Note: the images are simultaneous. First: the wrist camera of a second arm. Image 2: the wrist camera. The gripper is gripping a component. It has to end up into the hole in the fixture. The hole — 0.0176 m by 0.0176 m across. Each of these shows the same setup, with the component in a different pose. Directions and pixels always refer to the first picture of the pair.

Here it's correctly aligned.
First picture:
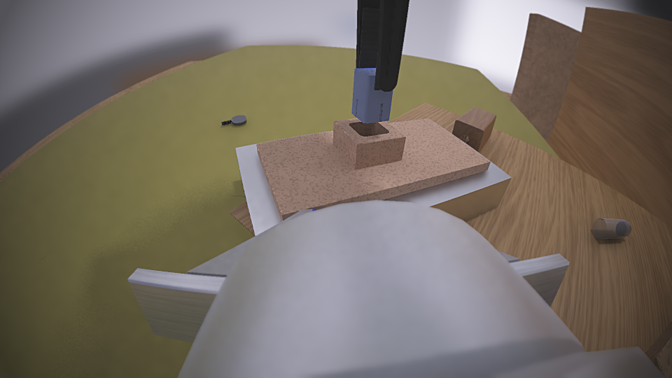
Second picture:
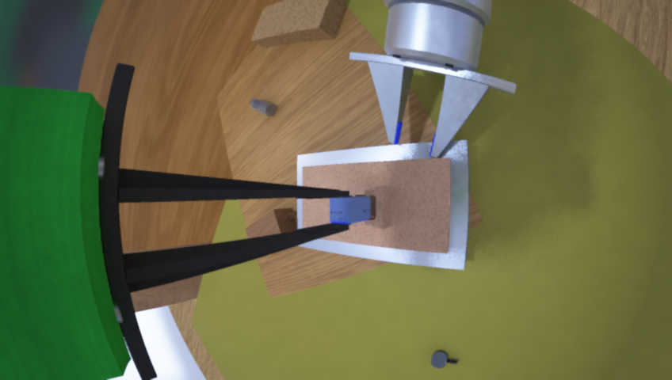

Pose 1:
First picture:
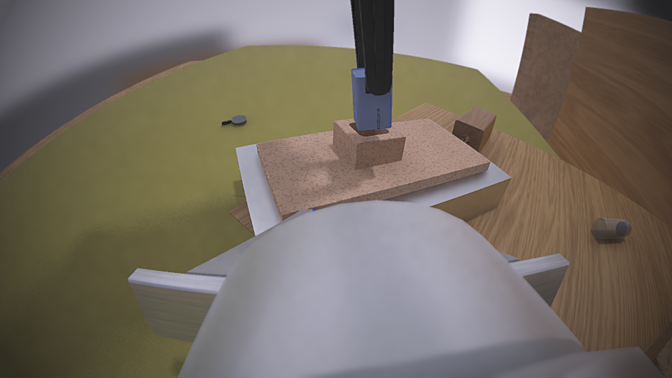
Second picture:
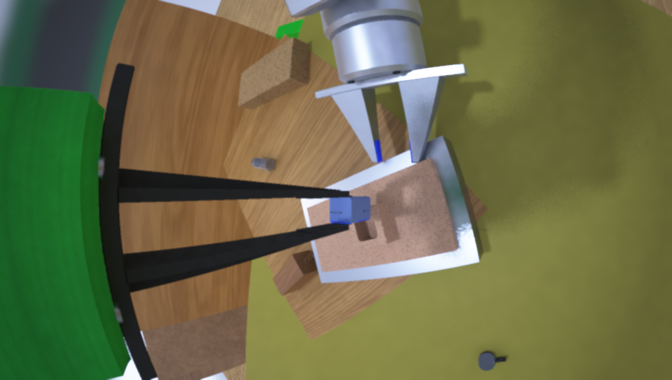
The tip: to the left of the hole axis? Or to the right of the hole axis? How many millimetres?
1.2 mm right
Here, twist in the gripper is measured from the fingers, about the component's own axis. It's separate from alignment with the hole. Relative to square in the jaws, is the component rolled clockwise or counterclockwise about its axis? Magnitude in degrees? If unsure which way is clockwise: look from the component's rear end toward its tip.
0.0 deg
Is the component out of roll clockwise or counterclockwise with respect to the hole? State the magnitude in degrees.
17.9 deg clockwise
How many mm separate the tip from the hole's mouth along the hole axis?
10.5 mm

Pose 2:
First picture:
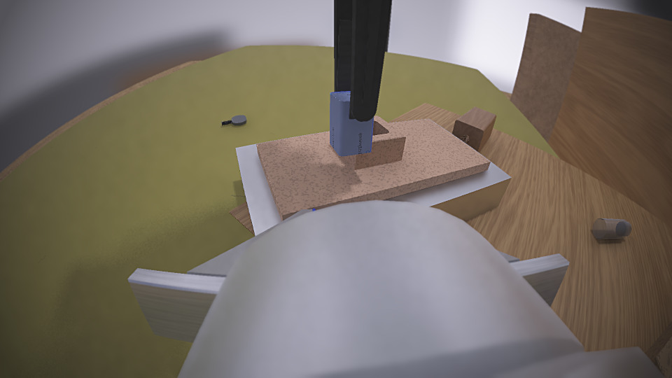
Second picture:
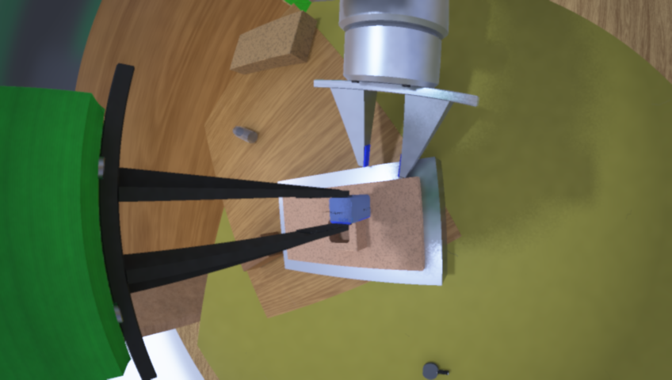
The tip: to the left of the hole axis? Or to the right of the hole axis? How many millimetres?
8.4 mm left
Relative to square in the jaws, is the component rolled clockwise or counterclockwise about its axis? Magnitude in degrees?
1.0 deg counterclockwise
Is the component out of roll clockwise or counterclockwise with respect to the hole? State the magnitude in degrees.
4.3 deg clockwise
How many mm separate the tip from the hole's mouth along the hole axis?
0.7 mm

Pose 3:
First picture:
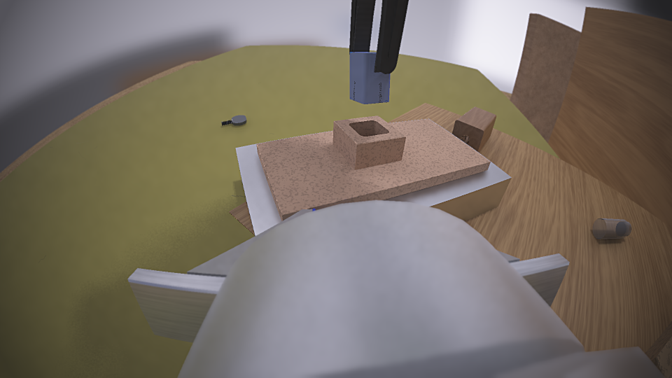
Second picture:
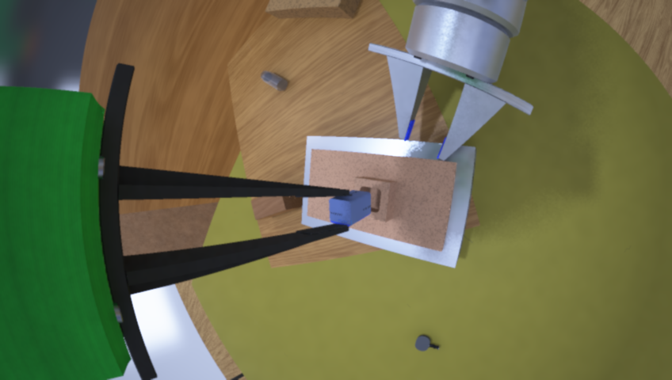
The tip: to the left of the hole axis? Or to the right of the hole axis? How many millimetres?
1.4 mm left
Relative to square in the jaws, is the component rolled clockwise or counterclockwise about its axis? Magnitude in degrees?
6.1 deg clockwise
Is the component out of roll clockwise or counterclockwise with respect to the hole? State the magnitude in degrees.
2.9 deg counterclockwise
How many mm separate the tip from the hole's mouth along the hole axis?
16.1 mm

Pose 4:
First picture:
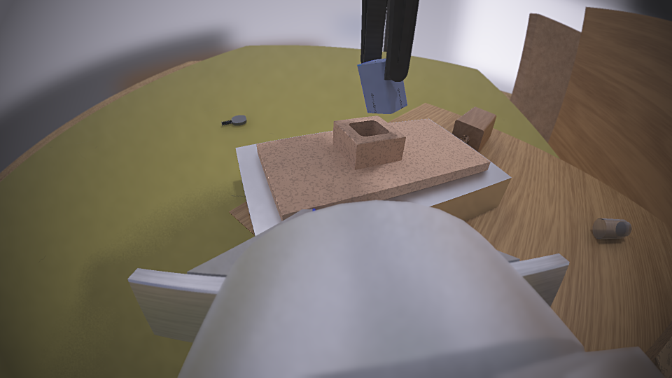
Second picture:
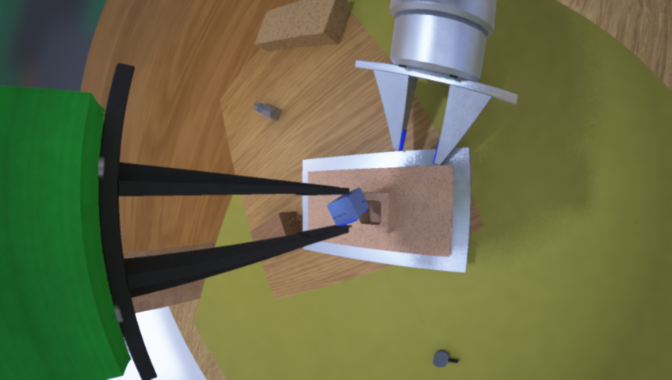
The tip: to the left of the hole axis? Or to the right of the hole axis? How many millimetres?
8.3 mm right
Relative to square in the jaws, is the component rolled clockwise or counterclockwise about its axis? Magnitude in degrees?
22.2 deg counterclockwise
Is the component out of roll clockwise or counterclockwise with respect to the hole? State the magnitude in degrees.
20.9 deg counterclockwise
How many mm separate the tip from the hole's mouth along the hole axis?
14.0 mm

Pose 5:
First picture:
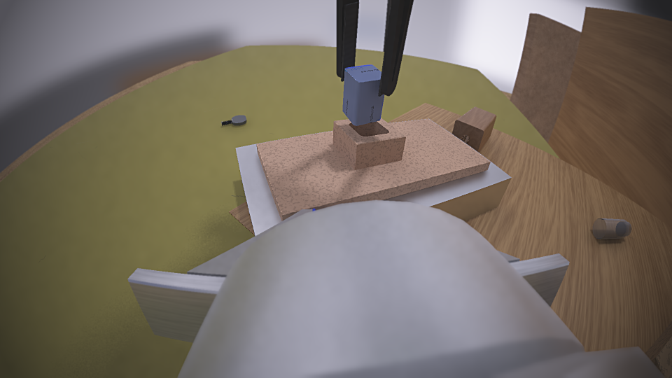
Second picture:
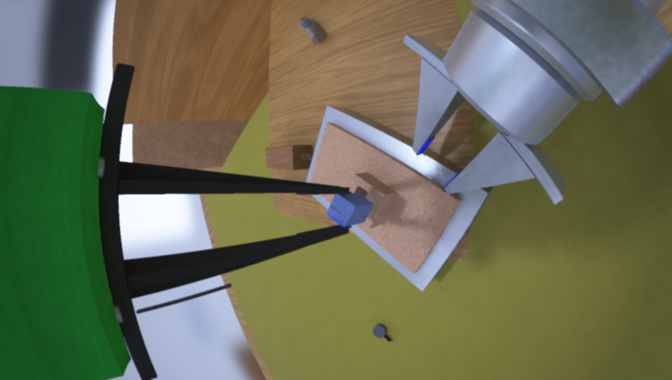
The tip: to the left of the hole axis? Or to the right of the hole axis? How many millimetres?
4.7 mm left
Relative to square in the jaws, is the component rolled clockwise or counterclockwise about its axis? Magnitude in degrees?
29.9 deg clockwise
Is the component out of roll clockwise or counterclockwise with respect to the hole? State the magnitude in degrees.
0.7 deg counterclockwise
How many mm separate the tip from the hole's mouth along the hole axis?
8.2 mm
